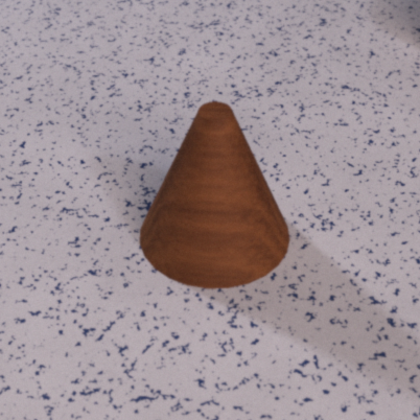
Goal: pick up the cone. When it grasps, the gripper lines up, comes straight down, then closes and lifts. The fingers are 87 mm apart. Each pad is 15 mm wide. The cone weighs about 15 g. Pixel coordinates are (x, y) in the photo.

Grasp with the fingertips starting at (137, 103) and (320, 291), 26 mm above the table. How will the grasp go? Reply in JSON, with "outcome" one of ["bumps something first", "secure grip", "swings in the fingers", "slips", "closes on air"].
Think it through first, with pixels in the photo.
Way in: clear.
The fingers overlap it by 16 mm from their tips.
Width at the pads: 20 mm
Once gripped, the pads press on it about 20° from head-on.
Weight: about 15 g
Center of mass: (214, 199), 3 mm horizontally from the middle of where it's gripped
The pads can hold that.
Answer: {"outcome": "secure grip"}
